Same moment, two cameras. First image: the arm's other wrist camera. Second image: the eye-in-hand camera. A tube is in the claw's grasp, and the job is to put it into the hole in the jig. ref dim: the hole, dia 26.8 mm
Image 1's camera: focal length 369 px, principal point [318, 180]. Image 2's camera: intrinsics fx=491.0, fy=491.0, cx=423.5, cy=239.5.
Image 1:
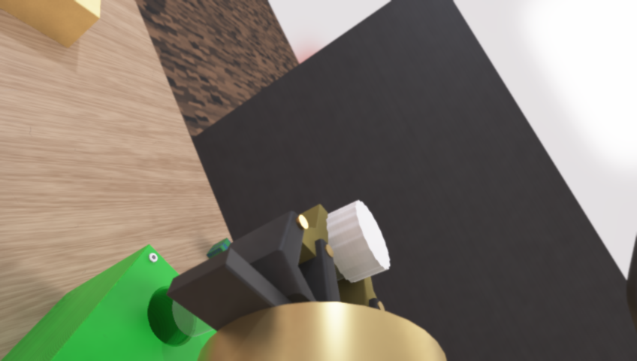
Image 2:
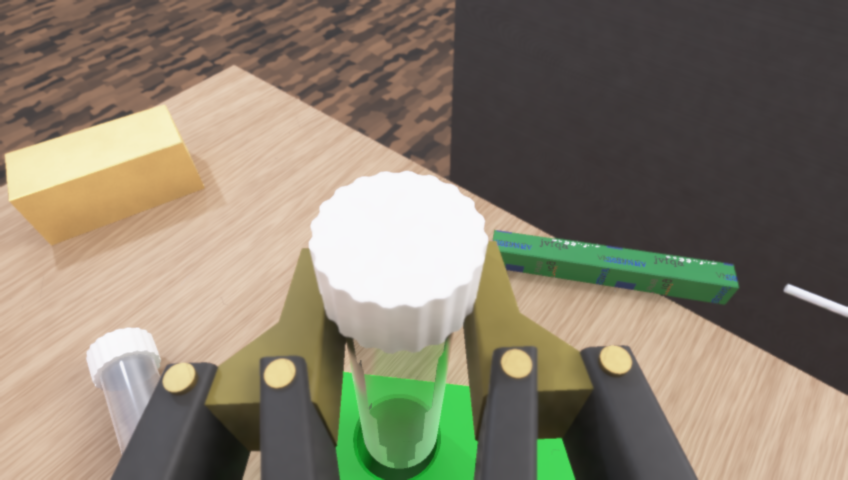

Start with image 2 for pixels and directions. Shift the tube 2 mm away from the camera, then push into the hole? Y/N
No. Tilt the tube's back end 3° left, pivoting on its tip. Then make that move, and slide it straight in.
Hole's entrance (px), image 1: [173, 314]
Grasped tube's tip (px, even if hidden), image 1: [190, 311]
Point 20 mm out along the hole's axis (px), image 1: [204, 299]
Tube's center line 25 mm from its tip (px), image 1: [232, 293]
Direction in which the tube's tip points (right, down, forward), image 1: [-0.86, 0.42, 0.30]
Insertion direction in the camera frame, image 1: [-0.83, 0.46, 0.32]
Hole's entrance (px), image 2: [397, 436]
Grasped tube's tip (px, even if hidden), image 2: [400, 430]
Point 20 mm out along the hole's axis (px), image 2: [393, 414]
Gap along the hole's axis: 10 mm
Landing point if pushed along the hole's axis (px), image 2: [402, 440]
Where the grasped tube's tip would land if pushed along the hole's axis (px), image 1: [175, 319]
